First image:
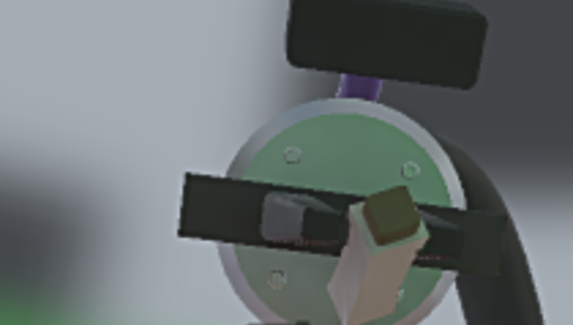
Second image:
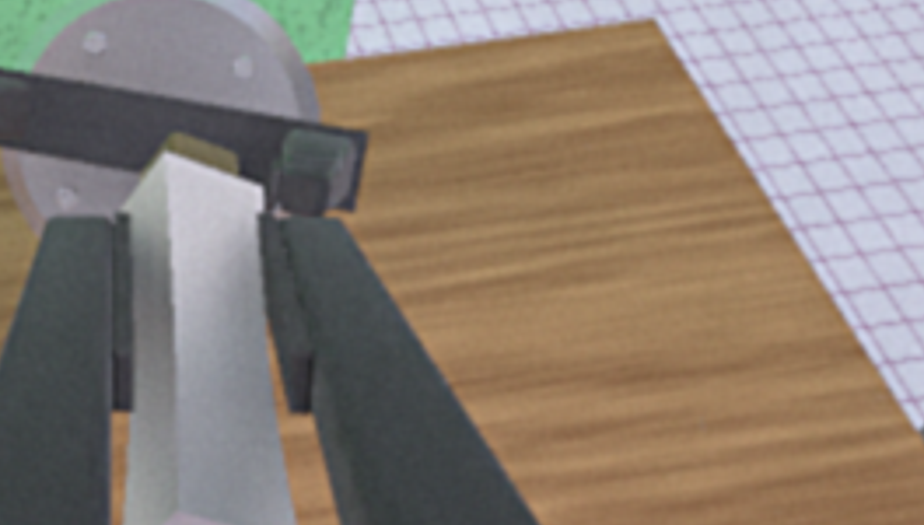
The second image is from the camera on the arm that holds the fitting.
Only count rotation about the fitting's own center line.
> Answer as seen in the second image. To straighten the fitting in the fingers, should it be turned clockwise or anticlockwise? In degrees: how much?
Anticlockwise, 27°
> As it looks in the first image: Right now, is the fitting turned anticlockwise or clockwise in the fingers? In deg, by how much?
Anticlockwise, 27°
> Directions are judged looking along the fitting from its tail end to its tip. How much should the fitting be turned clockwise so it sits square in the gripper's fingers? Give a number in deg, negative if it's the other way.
-27
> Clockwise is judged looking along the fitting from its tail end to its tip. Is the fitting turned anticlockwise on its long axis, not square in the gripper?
No
